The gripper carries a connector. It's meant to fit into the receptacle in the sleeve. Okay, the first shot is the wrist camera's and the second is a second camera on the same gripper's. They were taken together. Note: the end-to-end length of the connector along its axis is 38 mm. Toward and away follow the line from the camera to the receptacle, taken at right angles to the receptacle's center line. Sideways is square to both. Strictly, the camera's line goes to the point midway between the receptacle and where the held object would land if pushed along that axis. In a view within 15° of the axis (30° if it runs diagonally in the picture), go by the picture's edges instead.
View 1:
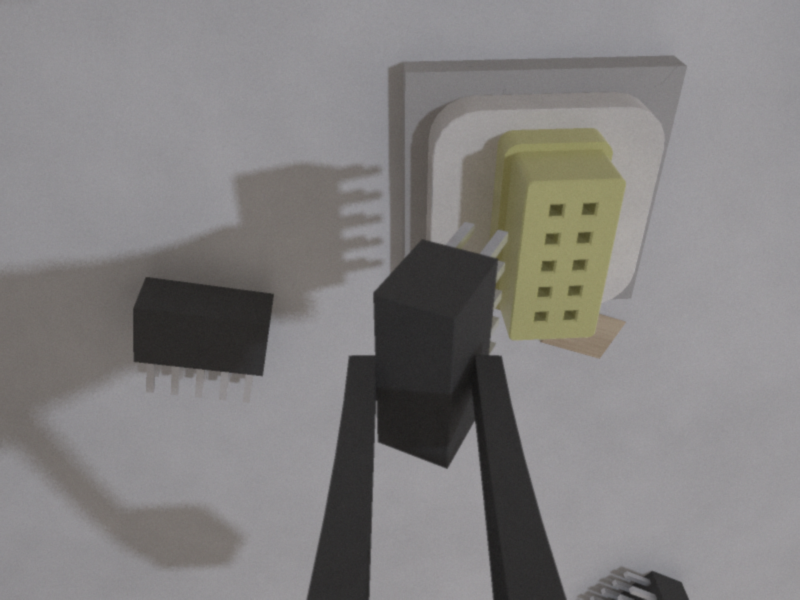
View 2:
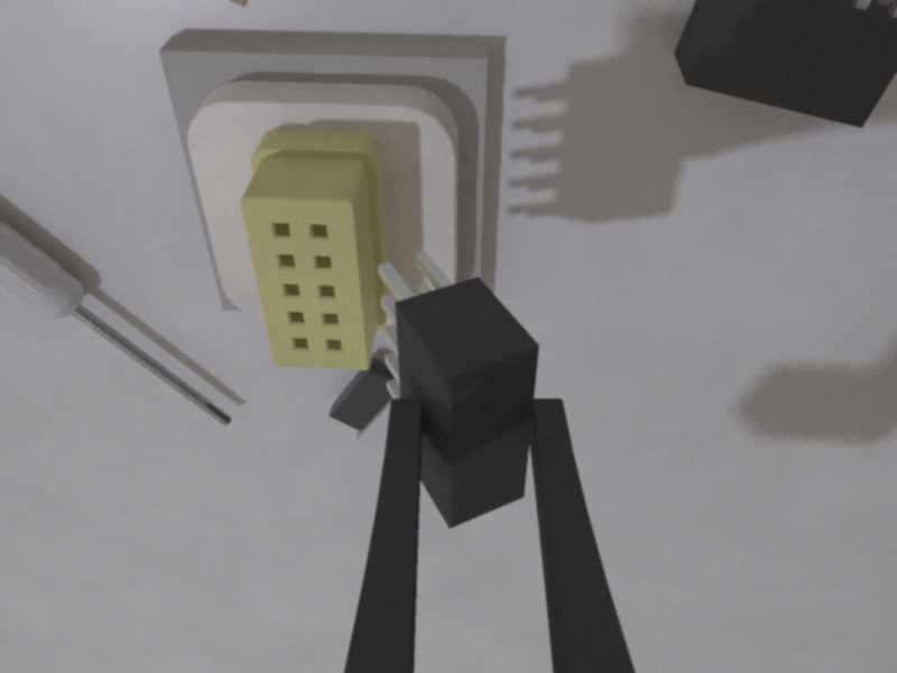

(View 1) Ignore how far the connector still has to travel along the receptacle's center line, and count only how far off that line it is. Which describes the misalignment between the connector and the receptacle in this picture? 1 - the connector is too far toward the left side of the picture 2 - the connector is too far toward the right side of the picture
1

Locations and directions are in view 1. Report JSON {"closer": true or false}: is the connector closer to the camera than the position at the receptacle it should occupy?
{"closer": true}

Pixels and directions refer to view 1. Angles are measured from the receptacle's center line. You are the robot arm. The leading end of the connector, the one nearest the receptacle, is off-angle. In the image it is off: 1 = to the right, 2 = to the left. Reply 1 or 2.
1

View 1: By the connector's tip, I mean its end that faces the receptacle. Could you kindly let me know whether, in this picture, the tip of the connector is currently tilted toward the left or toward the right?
The tip is tilted toward the right.

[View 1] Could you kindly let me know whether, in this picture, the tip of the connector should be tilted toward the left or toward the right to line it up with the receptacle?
The tip should be tilted toward the left.
